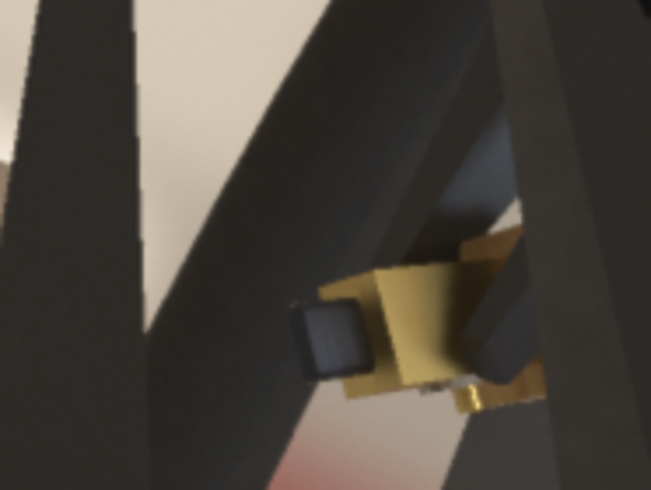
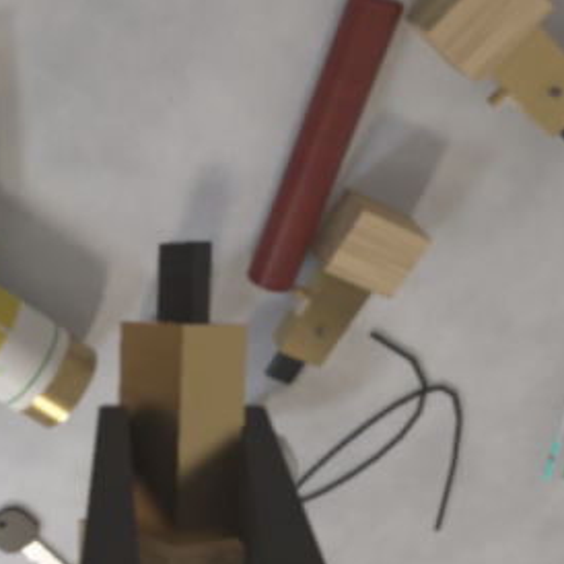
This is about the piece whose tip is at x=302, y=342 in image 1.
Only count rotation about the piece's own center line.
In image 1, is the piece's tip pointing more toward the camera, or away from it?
toward
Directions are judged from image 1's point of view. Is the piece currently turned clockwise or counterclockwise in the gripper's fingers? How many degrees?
counterclockwise, 28°
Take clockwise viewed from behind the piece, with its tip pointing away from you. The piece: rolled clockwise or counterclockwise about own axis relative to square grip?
clockwise
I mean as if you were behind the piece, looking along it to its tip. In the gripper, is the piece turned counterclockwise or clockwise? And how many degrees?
clockwise, 28°
